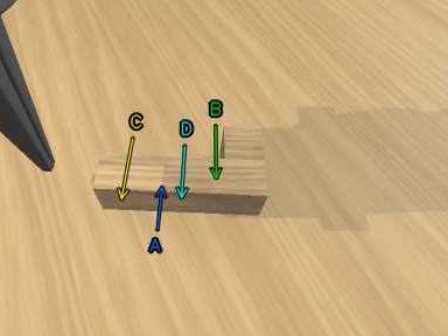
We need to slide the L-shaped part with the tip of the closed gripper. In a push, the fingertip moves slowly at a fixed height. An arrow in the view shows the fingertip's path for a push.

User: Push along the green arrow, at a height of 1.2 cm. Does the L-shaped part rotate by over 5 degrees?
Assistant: Yes

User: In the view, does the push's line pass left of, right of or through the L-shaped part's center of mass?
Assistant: Right of it

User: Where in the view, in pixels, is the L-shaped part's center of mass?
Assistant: (195, 178)

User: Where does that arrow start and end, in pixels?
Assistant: From (215, 125) to (216, 177)
